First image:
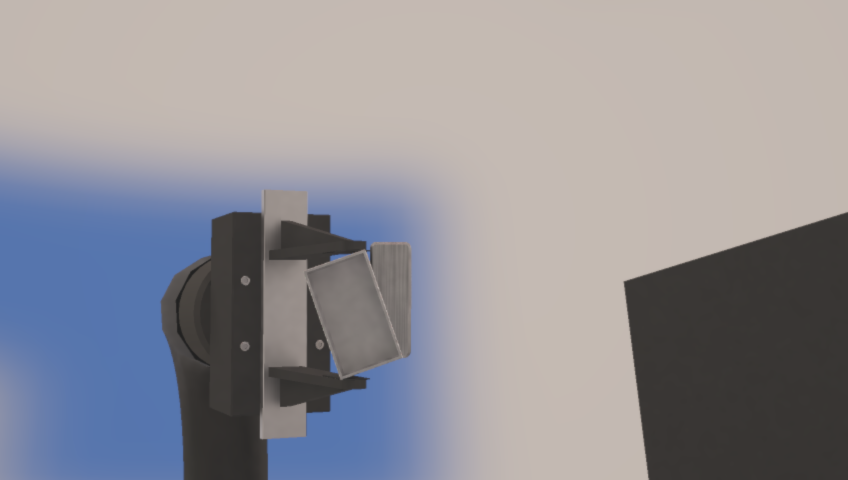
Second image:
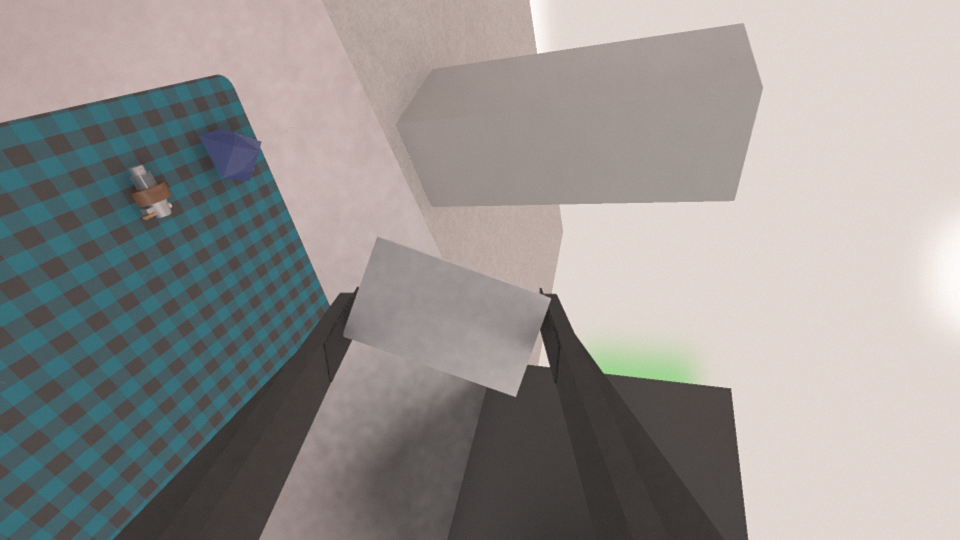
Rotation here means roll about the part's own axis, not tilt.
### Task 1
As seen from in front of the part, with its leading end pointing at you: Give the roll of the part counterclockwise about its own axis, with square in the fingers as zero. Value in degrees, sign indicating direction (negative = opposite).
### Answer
+19
